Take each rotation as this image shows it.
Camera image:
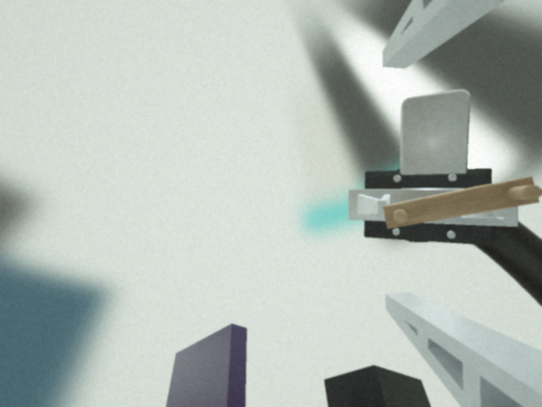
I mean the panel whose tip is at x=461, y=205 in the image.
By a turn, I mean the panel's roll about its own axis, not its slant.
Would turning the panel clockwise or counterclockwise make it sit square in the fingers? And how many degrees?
clockwise, 14°
